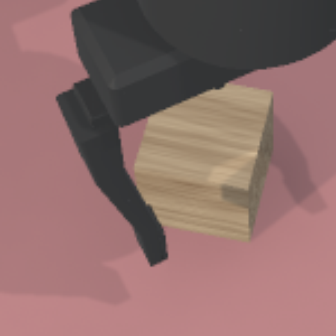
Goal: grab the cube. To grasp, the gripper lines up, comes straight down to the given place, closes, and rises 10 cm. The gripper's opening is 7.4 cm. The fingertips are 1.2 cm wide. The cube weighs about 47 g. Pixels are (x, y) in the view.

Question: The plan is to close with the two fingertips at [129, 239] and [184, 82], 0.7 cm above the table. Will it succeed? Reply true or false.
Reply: true
